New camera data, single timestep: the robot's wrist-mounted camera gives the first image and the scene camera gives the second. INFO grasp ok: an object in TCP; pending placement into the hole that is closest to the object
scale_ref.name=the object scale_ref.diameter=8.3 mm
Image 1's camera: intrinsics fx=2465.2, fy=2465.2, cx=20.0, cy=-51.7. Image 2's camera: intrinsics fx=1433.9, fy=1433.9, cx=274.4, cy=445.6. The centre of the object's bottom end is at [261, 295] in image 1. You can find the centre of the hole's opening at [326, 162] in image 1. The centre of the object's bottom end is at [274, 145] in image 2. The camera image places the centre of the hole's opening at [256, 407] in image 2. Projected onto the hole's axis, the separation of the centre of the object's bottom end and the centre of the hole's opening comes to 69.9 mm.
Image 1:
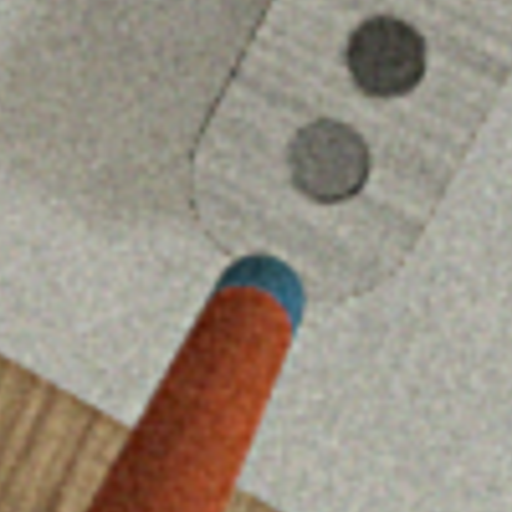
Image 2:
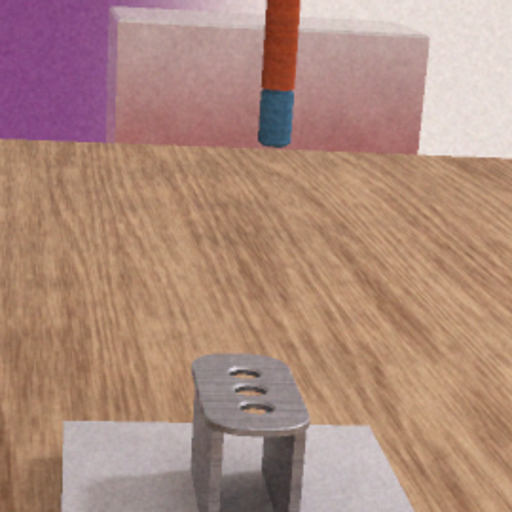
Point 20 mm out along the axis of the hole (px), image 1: [311, 193]
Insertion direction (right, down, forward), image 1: [0.21, -0.09, 0.97]
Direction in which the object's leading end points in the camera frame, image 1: [0.21, -0.09, 0.97]
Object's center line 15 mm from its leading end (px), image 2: [278, 84]
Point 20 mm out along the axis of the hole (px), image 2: [261, 335]
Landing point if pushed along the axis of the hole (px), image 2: [256, 407]
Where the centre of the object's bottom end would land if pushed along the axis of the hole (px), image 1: [326, 161]
